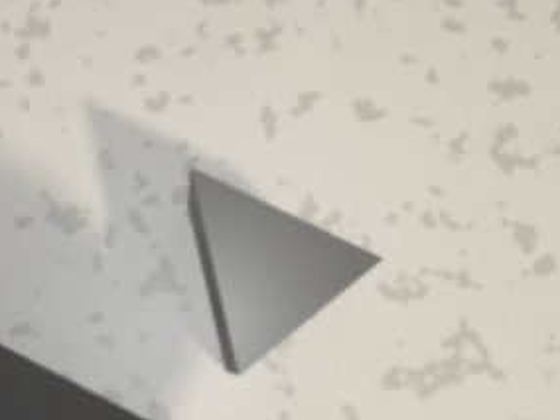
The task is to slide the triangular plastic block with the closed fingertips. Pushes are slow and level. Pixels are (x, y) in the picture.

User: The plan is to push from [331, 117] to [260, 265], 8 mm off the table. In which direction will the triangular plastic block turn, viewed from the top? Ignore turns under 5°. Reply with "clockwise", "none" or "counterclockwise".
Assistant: none
